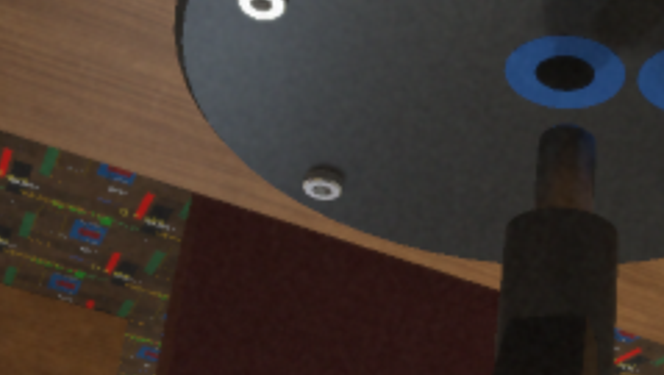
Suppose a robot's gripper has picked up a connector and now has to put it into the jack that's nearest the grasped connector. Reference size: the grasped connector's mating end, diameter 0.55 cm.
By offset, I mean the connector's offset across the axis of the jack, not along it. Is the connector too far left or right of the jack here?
right

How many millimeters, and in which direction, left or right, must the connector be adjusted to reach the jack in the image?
0.7 mm, left

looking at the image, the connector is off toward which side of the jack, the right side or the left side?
the right side

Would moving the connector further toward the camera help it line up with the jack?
Yes
